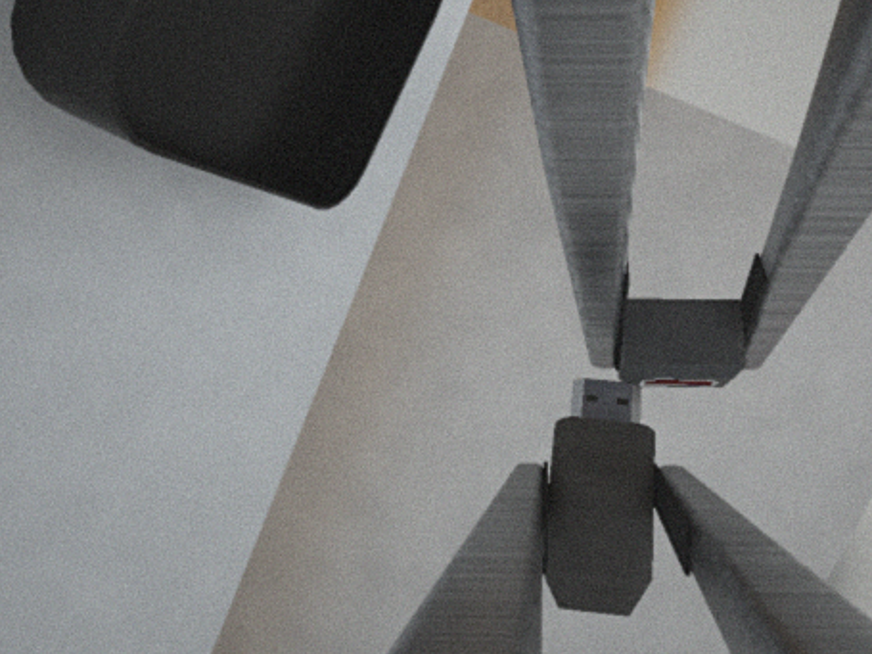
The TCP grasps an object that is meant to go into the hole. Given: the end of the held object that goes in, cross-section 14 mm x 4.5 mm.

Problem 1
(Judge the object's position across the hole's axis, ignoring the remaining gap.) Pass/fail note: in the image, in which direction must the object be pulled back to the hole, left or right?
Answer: Right

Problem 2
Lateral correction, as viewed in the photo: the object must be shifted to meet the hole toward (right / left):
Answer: Right

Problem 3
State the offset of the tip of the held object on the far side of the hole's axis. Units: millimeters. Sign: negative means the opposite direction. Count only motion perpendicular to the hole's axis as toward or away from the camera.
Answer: -3.9

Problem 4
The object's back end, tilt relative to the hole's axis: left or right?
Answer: left

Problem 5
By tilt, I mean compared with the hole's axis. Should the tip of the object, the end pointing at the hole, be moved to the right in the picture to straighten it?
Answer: No

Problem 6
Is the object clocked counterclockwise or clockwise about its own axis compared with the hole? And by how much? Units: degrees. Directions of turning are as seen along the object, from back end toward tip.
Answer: 2 degrees clockwise

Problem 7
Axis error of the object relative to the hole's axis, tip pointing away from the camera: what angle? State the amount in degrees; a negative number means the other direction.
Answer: 9

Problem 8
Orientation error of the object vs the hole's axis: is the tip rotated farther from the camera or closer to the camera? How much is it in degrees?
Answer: 9 degrees farther

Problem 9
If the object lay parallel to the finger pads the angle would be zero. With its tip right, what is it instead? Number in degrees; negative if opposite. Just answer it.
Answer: 5

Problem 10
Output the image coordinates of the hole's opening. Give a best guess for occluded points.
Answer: [679, 382]

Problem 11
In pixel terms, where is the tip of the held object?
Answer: [607, 383]

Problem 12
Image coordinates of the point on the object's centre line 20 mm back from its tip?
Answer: [601, 483]

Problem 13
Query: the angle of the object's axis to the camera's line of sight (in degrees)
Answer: 69

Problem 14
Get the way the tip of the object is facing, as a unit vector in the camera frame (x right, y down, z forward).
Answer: [0.10, -0.87, 0.49]

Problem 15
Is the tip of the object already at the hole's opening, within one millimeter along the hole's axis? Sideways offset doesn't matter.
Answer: yes

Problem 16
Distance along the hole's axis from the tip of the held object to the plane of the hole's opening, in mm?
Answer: 0.9 mm

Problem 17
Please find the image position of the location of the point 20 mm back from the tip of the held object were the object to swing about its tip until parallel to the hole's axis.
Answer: [609, 486]
